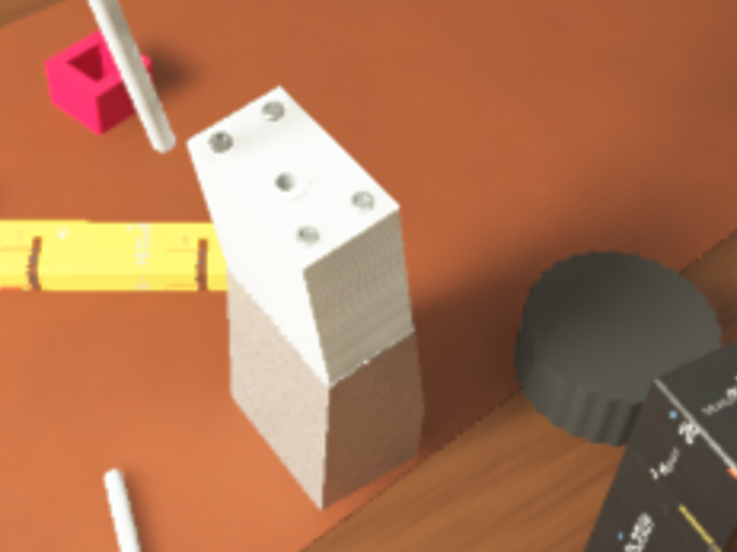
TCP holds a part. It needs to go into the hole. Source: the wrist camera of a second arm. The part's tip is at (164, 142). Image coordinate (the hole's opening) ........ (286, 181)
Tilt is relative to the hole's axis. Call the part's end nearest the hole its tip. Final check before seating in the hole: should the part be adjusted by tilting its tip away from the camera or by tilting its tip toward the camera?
It should be adjusted by tilting its tip 9° toward the camera.
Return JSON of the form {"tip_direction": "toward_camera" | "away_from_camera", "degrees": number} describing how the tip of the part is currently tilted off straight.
{"tip_direction": "away_from_camera", "degrees": 9}
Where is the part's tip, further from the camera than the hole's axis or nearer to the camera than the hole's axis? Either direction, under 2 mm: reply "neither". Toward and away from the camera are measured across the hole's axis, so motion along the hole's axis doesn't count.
further
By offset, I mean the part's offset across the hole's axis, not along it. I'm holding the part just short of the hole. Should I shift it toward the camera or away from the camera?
I should shift it toward the camera.
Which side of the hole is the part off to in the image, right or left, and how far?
Left, 22.7 mm
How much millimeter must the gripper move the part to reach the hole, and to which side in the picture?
22.7 mm to the right
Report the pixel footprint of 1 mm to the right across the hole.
4.6
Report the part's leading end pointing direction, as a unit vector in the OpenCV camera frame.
[0.09, 0.41, 0.91]
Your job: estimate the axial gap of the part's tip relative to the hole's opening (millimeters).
9.9
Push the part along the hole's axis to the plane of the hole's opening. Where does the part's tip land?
(174, 172)
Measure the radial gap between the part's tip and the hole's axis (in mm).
25.4
